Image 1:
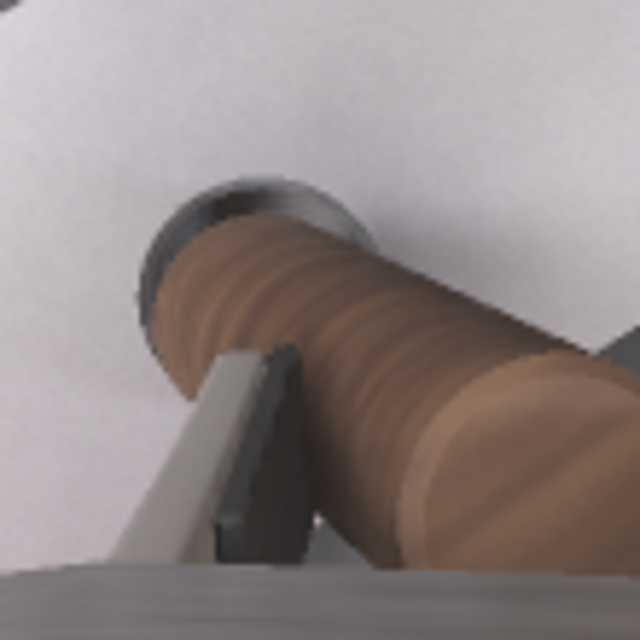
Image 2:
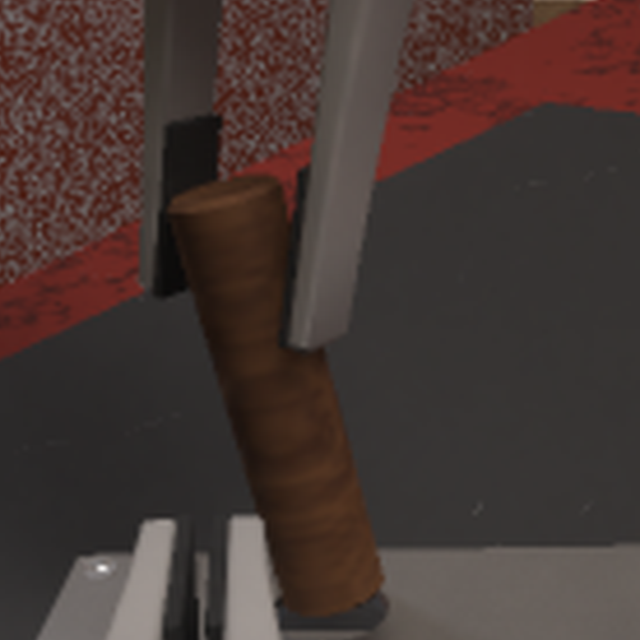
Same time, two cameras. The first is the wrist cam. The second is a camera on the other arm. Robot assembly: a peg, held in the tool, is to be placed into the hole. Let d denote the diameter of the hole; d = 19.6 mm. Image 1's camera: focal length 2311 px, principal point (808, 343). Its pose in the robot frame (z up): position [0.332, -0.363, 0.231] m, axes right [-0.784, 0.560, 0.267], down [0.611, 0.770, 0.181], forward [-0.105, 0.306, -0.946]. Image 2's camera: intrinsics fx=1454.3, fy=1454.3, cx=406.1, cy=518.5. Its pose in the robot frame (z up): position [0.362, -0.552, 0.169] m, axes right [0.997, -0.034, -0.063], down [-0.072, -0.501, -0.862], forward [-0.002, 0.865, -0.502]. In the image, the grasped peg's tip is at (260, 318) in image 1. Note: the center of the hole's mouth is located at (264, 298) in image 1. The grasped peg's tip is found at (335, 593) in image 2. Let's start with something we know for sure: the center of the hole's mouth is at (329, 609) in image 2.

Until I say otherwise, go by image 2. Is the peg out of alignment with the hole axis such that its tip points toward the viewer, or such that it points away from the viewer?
Toward
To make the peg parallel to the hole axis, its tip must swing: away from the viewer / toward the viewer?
Away
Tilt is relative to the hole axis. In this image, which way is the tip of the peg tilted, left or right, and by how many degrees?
Right, 9 degrees
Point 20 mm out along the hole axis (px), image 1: (275, 338)
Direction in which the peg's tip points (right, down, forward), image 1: [-0.44, -0.16, 0.88]
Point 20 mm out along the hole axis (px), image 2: (319, 514)
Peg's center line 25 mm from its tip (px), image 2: (300, 470)
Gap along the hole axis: 2.7 mm
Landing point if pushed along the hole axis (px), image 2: (336, 606)
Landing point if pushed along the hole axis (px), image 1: (259, 313)
